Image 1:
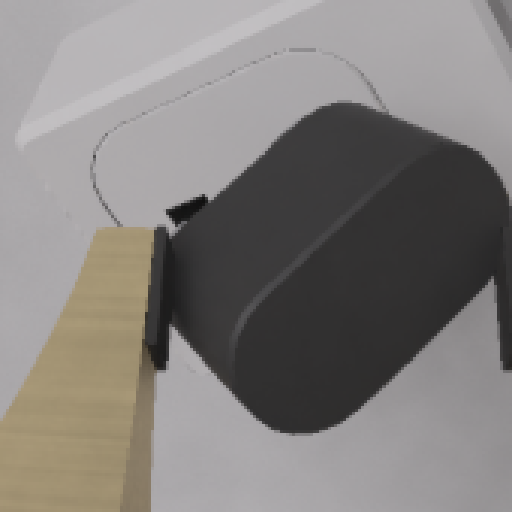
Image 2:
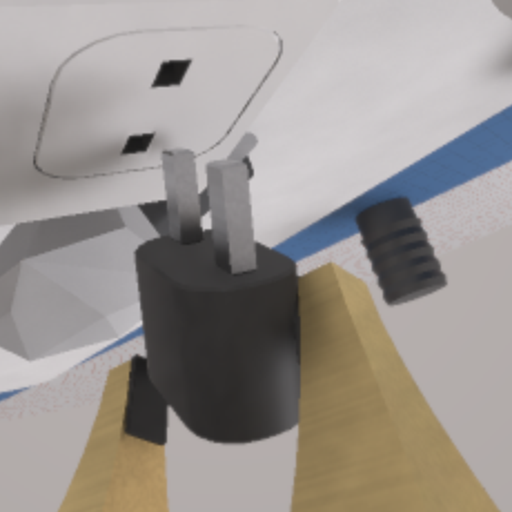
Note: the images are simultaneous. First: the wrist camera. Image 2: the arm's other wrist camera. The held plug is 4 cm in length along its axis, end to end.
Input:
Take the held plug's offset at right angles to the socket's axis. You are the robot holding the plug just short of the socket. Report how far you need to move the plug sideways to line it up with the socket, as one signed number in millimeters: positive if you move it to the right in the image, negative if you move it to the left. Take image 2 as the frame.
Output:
-4.9 mm
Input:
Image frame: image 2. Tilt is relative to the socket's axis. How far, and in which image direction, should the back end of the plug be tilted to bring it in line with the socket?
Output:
11.3° to the right
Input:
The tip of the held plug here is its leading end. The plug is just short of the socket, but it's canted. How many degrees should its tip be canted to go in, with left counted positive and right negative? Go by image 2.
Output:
+11.3°
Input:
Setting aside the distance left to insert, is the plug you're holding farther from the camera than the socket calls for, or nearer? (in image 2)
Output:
Farther
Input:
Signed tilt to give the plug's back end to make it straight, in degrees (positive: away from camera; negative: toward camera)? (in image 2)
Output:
-30.2°
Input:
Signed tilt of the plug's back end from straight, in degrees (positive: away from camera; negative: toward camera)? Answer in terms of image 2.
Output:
+30.2°
